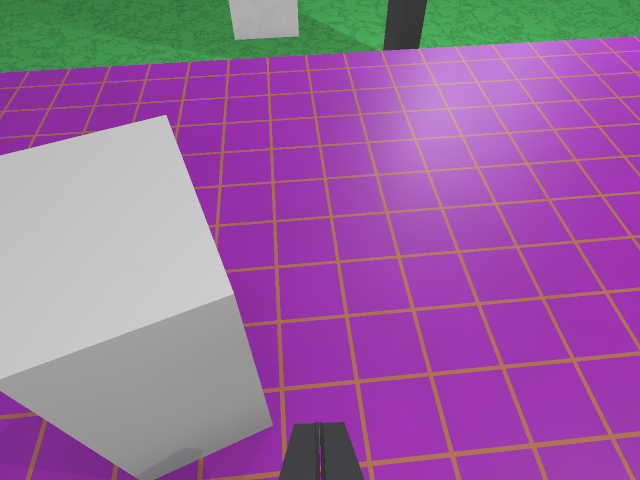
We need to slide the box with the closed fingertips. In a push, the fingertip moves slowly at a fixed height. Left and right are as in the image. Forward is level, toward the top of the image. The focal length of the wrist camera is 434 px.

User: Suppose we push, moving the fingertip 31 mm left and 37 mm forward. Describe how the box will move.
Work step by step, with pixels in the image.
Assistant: The push goes from (319, 439) to (222, 315).
In the image, it goes mostly up.
The center of mass is at (155, 309). Projected to the push's height, it's at (145, 293).
The push's line passes right of the center of mass.
Pushing up, right of the center of mass, turns it counterclockwise.
Answer: It slides, and turns counterclockwise by about 10° (seen from above).

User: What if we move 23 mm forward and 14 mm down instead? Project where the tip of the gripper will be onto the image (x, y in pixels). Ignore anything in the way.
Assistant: (320, 376)

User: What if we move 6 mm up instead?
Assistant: (319, 432)
